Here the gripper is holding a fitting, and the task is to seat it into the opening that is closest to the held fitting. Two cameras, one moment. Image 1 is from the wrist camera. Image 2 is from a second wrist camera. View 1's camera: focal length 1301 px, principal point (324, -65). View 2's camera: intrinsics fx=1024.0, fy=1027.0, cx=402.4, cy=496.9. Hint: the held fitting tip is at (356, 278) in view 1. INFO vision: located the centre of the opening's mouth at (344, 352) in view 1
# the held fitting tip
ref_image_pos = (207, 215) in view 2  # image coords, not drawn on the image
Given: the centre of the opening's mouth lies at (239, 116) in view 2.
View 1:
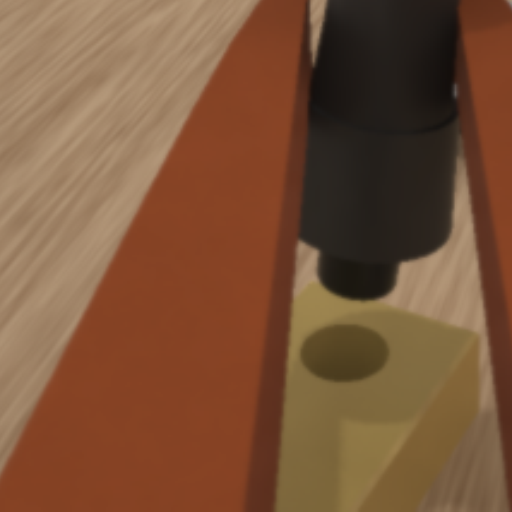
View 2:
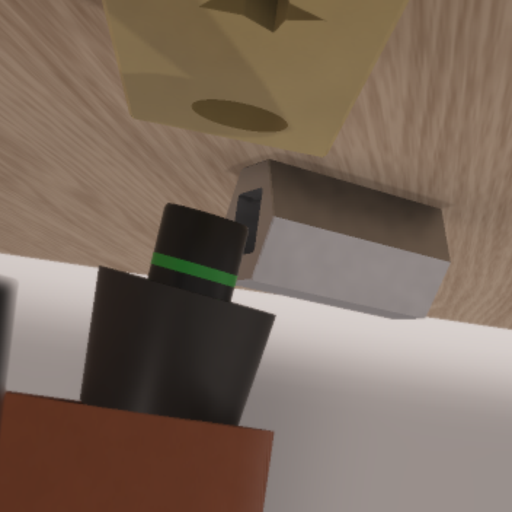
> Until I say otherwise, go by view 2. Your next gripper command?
Tilt the fitting's rear end 6° right and 6° toward the camera, pivoting on its tip. Move the fitting 2.3 mm right. Then guide it straight in.
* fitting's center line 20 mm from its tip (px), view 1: (374, 140)
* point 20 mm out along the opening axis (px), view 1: (340, 224)
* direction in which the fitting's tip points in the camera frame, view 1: [-0.11, 0.94, 0.32]
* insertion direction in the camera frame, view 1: [0.03, 0.93, 0.35]
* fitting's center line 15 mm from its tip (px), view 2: (179, 333)
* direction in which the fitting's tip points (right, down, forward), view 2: [0.27, -0.95, -0.15]
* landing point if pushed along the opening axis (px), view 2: (221, 112)
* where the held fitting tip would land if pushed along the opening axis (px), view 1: (358, 358)
